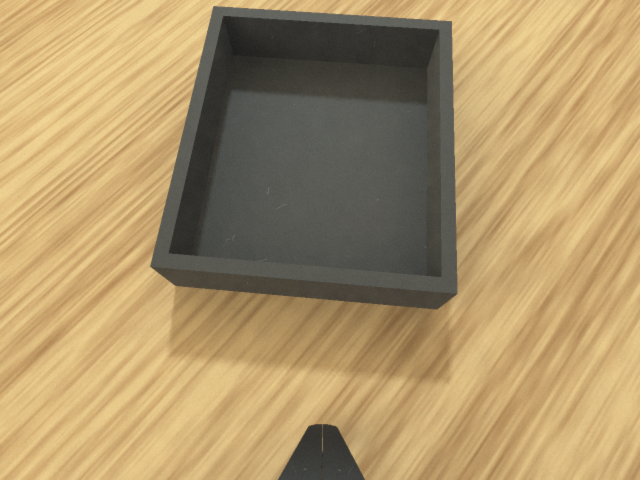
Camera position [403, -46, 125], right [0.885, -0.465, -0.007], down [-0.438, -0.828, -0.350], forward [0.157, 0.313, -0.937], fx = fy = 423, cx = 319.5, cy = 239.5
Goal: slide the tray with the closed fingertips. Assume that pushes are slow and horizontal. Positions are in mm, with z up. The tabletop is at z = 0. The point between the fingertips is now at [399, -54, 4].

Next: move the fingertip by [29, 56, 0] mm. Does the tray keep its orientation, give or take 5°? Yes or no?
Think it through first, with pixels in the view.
The push goes from [322, 435] to [321, 212].
In the view, it goes mostly up.
The center of mass is at [318, 154].
The push's line passes through the center of mass.
Pushing up, through the center of mass, slides it with almost no turn.
Answer: Yes
